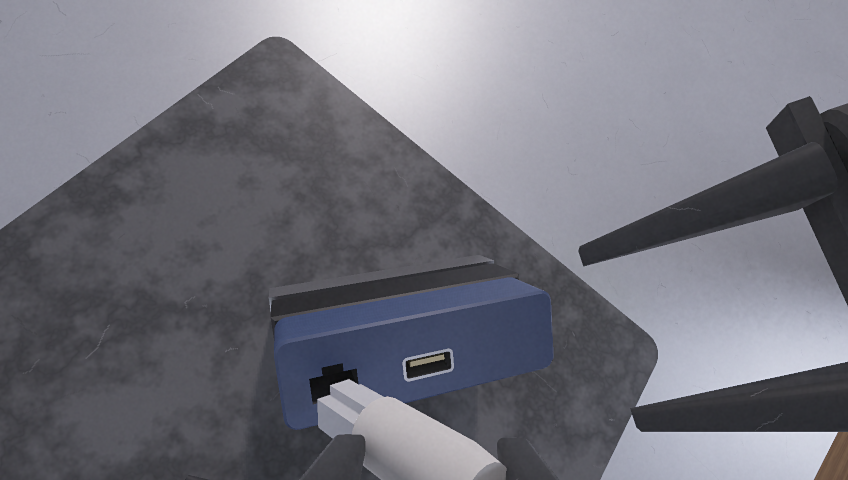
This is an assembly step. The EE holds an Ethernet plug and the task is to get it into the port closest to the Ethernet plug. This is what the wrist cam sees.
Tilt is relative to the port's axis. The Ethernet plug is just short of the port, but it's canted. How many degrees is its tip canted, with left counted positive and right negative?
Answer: +24°

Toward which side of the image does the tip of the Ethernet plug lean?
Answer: Left

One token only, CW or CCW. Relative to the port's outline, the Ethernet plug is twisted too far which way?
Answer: CW
